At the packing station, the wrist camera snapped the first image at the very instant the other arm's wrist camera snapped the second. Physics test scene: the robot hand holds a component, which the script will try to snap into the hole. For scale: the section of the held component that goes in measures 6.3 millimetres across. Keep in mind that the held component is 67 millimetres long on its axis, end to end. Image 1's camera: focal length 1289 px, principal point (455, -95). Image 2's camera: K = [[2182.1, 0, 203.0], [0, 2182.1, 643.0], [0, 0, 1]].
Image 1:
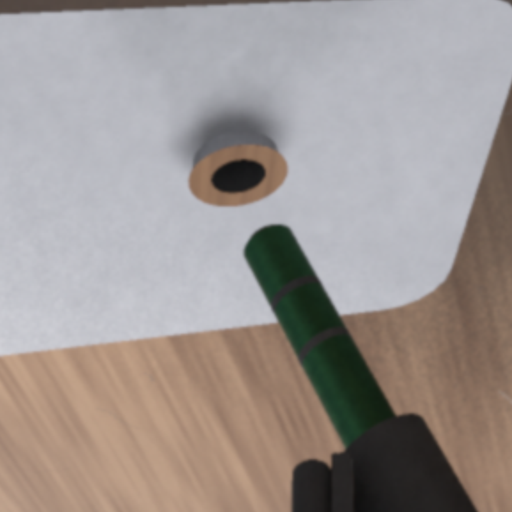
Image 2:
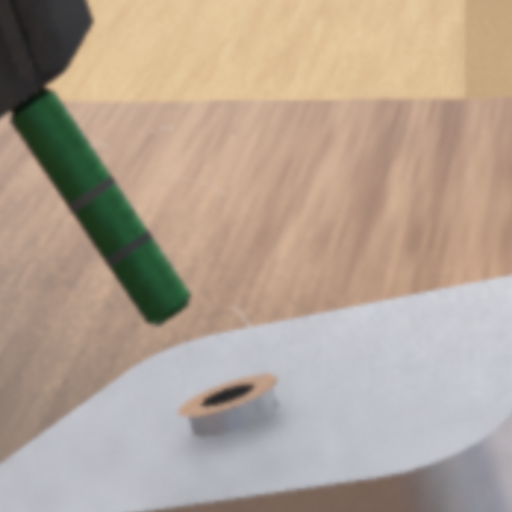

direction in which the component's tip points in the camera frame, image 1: [-0.50, -0.58, 0.64]
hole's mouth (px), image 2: (227, 395)
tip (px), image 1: (264, 237)
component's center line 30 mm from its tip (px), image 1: (379, 448)
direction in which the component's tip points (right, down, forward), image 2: [0.56, 0.80, 0.22]
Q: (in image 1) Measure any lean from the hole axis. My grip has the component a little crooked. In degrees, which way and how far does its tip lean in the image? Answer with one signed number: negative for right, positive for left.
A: 16°
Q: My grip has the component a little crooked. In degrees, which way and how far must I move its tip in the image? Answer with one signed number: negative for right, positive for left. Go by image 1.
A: -16°
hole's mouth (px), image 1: (238, 176)
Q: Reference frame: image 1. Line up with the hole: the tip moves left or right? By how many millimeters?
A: left, 2.0 mm
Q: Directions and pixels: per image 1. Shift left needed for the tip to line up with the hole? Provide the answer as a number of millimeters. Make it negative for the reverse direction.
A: 2.0
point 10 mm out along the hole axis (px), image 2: (200, 318)
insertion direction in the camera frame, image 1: [-0.25, -0.65, 0.72]
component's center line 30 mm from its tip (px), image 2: (27, 98)
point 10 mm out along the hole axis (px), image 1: (248, 241)
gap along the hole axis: 11.7 mm
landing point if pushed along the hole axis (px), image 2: (205, 406)
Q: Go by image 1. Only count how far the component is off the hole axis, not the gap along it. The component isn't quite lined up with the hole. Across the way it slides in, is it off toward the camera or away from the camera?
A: toward
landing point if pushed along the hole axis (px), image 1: (251, 160)
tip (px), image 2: (173, 315)
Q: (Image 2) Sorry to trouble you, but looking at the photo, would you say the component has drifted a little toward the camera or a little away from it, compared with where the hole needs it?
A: toward
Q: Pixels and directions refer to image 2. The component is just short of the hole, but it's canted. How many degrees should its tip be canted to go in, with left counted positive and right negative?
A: +15°
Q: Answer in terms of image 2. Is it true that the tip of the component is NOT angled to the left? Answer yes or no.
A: yes
